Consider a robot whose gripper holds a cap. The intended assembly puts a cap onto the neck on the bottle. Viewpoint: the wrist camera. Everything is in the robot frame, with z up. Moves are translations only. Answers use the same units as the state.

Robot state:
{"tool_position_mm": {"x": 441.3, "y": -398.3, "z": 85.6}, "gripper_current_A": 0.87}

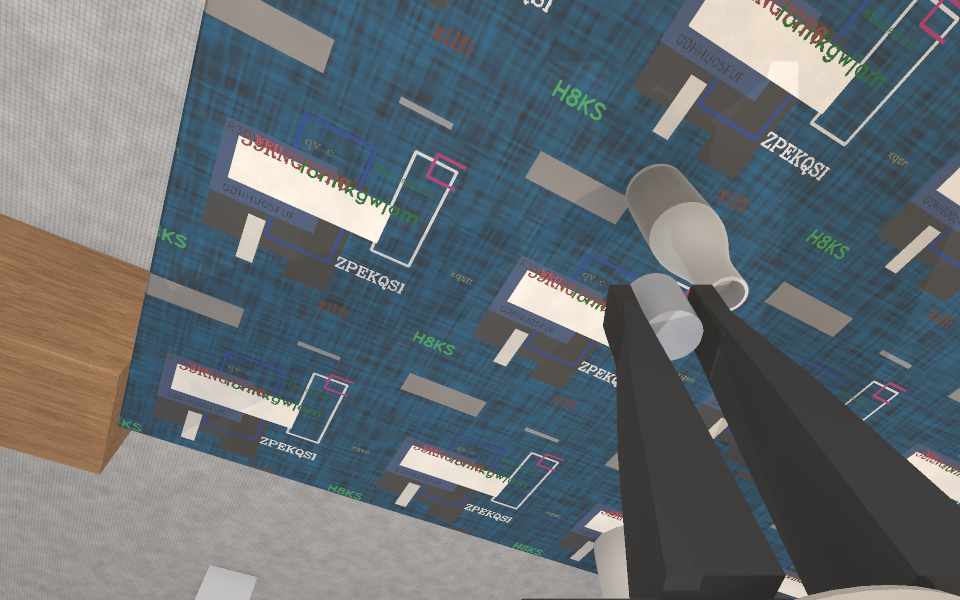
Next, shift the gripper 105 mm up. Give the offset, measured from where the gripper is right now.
{"x": 0.0, "y": 0.0, "z": 105.0}

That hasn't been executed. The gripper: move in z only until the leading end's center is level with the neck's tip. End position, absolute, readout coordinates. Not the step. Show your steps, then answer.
Now at {"x": 441.3, "y": -398.3, "z": 85.6}
Move by {"x": 0.0, "y": 0.0, "z": -2.6}
x: 441.3 + 0.0 = 441.3
y: -398.3 + 0.0 = -398.3
z: 85.6 - 2.6 = 83.0
Answer: {"x": 441.3, "y": -398.3, "z": 83.0}
